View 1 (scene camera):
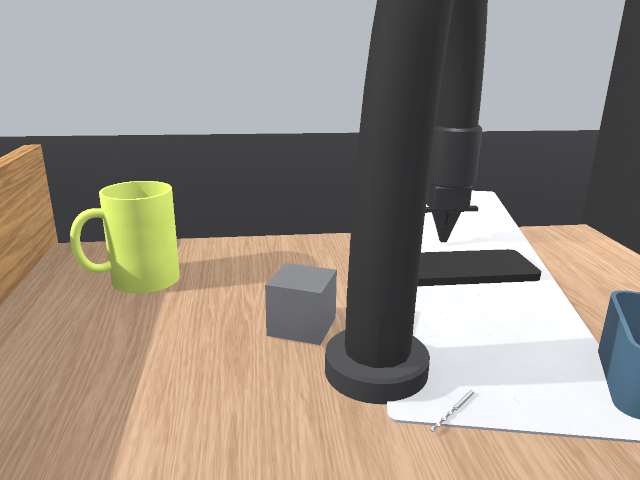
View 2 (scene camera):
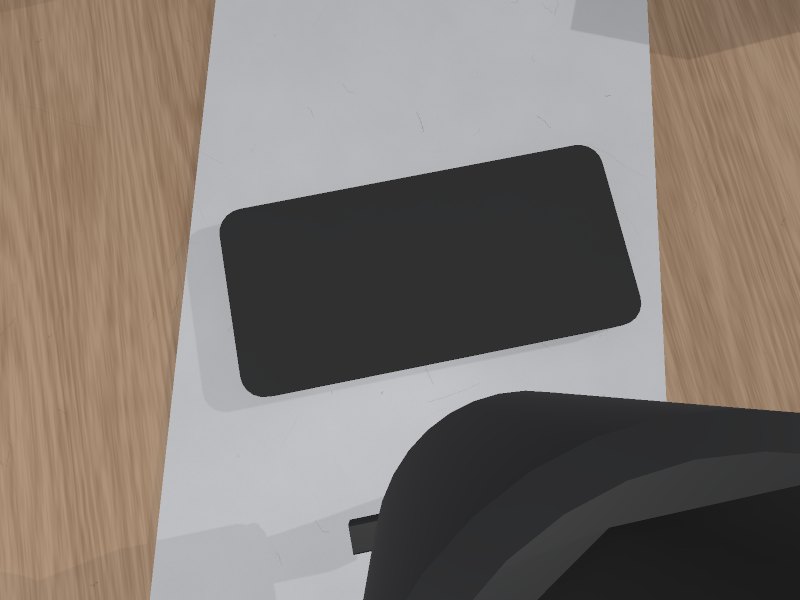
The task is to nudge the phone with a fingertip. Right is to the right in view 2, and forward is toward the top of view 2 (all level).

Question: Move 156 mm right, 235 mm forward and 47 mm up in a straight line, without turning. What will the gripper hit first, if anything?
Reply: The cube
